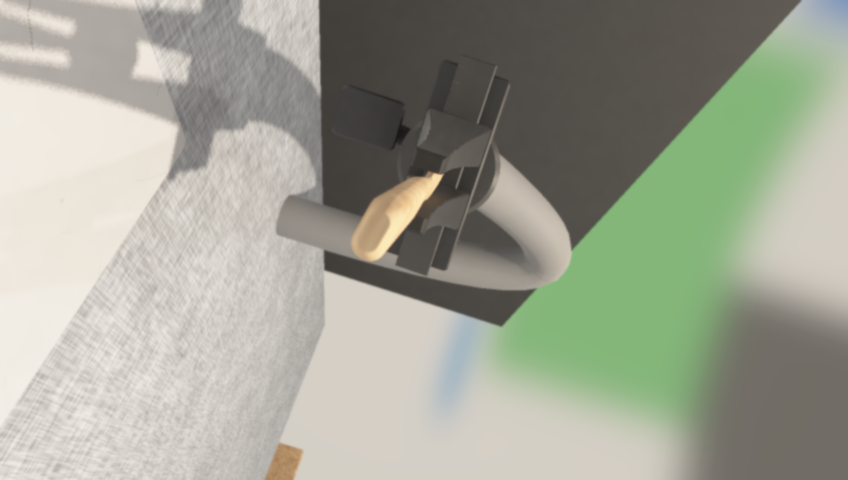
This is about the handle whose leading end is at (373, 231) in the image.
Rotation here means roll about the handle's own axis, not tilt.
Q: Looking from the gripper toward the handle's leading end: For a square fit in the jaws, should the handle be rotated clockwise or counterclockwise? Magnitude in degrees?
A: Clockwise, 13°
